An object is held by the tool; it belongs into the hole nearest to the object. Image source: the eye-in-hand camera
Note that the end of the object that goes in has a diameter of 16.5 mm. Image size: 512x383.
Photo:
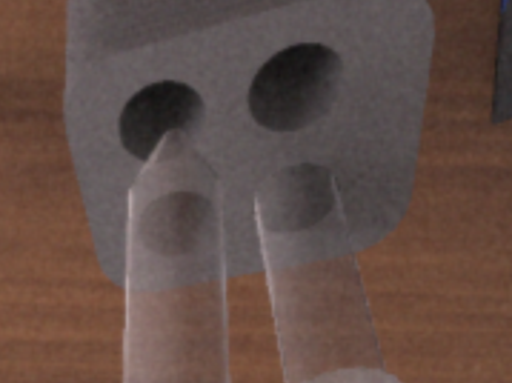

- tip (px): (174, 137)
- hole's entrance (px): (161, 123)
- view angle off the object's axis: 40 deg
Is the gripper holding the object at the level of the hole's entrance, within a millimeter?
no
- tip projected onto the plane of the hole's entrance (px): (171, 108)
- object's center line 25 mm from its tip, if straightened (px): (182, 223)
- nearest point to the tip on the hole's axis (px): (164, 152)
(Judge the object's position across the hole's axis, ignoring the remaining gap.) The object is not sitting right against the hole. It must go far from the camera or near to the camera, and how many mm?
Far from the camera, by 2.7 mm.
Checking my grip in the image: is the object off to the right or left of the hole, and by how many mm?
Right, 2.1 mm
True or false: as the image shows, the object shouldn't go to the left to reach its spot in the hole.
False
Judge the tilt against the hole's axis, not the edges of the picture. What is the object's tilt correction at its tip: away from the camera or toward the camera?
The tip needs 7° away from the camera.
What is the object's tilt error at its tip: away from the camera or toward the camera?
The tip is off by 7° toward the camera.
